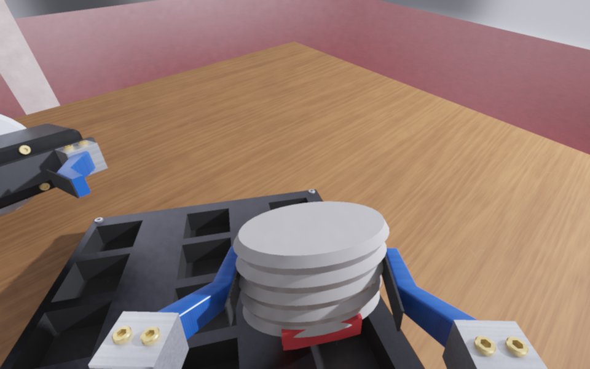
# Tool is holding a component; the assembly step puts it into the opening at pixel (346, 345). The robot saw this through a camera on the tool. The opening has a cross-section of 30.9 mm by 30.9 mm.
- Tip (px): [312, 323]
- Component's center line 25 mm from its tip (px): [312, 282]
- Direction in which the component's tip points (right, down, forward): [0.02, 0.89, 0.46]
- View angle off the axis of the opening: 34.7°
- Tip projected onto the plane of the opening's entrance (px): [312, 335]
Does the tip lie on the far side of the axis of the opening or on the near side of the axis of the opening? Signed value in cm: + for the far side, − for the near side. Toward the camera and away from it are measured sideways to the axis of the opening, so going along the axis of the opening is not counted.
0.29
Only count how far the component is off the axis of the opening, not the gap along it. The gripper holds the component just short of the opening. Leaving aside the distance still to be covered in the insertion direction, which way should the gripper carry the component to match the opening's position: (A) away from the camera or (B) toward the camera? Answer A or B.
B
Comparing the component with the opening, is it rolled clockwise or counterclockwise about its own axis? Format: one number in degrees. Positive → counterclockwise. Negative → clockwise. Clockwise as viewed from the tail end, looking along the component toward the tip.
-1.3
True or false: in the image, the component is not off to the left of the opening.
False
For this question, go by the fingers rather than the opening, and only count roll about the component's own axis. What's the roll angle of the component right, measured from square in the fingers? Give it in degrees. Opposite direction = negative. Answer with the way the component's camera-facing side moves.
14.7
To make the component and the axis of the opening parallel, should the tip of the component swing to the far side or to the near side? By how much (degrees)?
0.0°
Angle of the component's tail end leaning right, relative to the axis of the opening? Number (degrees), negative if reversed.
0.0
